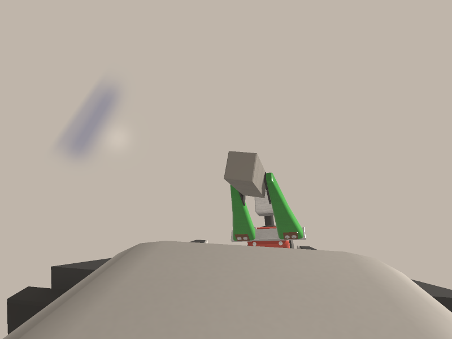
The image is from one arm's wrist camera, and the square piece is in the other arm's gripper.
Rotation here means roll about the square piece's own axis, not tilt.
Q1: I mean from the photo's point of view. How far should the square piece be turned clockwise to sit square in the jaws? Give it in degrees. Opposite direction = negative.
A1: -12

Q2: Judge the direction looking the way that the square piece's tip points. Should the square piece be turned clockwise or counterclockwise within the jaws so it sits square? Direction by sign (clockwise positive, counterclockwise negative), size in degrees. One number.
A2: 12

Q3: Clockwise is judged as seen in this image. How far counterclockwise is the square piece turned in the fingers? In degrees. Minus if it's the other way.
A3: -12
